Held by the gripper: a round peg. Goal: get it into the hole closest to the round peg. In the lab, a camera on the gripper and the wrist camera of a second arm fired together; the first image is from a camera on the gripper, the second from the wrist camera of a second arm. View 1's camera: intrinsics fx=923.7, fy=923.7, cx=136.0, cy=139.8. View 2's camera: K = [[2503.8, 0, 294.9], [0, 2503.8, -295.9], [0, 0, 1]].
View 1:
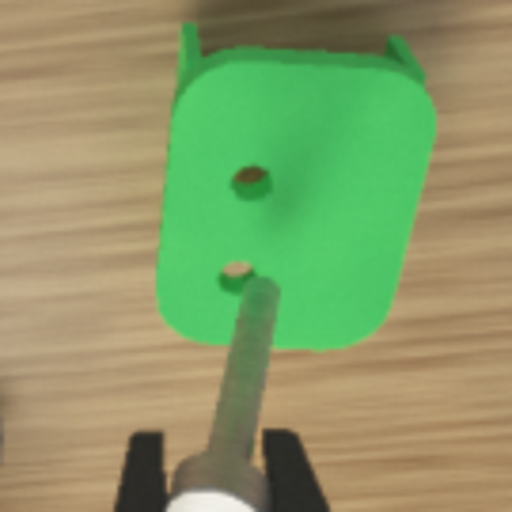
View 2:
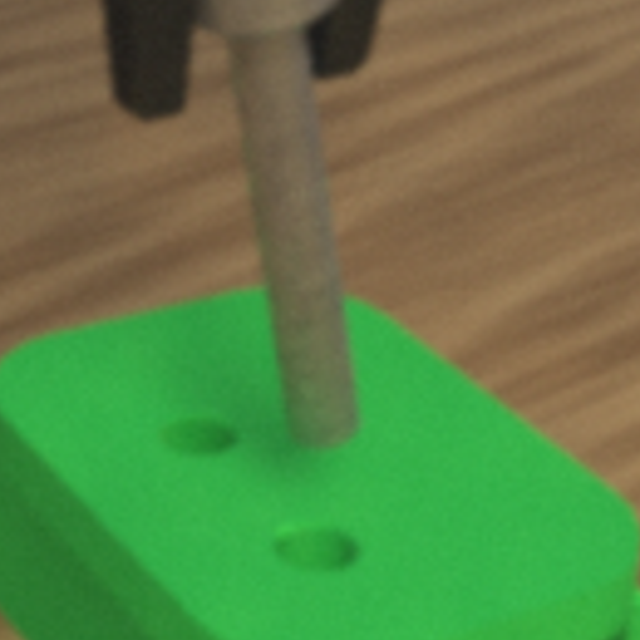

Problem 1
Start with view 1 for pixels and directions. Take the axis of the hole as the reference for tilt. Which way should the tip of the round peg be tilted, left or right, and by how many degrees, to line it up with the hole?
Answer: Left, 14 degrees

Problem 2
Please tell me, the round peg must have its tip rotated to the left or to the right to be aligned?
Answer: To the left.

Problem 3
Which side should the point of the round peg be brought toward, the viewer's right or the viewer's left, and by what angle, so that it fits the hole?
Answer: The viewer's left, 14°

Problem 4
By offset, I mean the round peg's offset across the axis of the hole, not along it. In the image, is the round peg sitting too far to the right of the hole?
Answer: Yes

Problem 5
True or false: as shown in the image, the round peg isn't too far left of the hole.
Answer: True

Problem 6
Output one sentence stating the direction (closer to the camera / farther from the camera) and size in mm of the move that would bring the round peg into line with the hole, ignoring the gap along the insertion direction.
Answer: Move it 3.9 mm farther from the camera.
